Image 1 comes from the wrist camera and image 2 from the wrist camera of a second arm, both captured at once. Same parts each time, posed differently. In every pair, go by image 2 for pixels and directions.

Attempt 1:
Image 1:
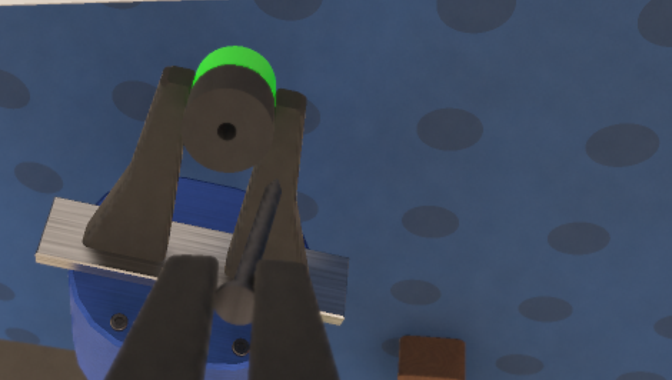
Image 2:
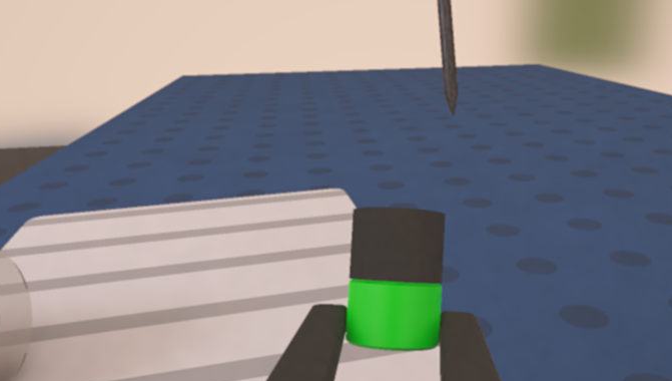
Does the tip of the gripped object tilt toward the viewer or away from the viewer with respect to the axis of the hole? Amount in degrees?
away, 1°
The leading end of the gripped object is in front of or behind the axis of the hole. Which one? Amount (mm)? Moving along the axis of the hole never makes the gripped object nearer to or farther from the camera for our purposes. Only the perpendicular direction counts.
behind, 3 mm
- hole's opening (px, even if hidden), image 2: (399, 212)
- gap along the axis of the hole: 19 mm

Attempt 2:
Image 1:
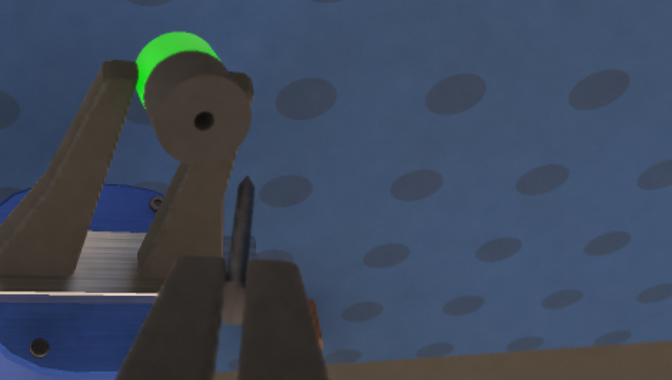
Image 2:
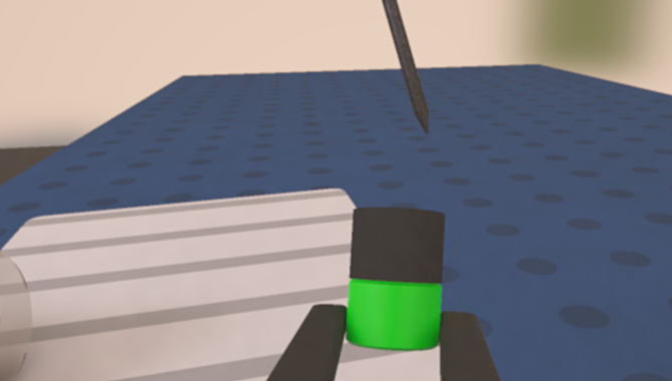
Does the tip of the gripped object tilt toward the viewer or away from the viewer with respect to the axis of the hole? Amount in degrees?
away, 3°
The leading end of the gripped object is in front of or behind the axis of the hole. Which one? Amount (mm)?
in front, 3 mm
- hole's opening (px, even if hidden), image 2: (399, 212)
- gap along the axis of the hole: 14 mm

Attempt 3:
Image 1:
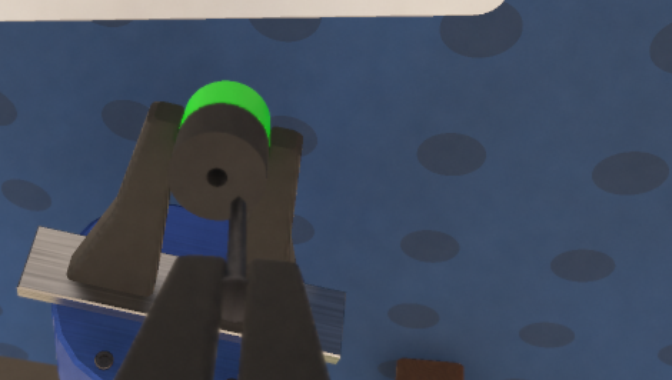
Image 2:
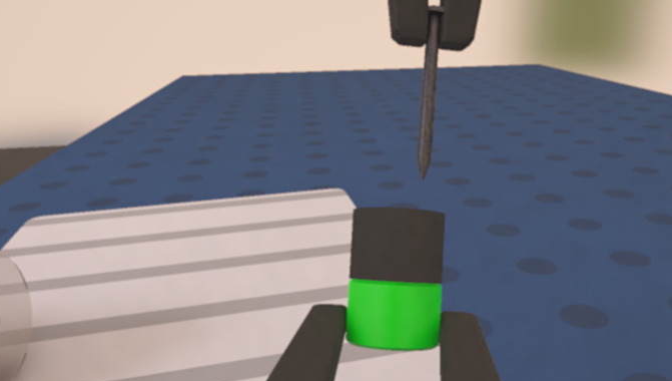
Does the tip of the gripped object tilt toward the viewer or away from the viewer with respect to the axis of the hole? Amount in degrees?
toward, 8°
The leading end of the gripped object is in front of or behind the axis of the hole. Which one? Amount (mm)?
behind, 1 mm
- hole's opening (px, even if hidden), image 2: (399, 212)
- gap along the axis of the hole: 6 mm

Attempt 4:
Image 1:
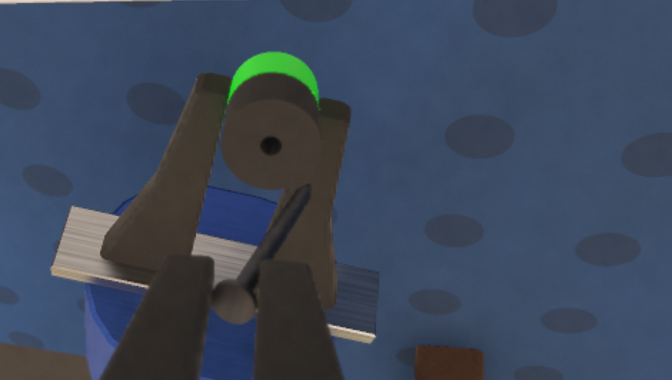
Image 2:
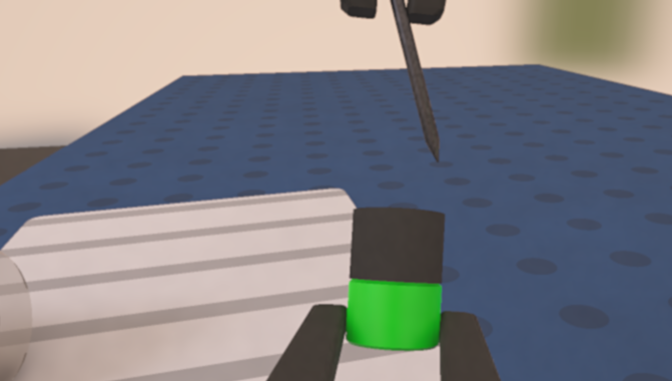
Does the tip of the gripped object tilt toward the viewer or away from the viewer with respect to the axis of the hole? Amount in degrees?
away, 3°
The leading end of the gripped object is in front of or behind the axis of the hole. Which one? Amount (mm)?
in front, 1 mm
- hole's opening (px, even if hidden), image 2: (399, 212)
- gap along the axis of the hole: 10 mm
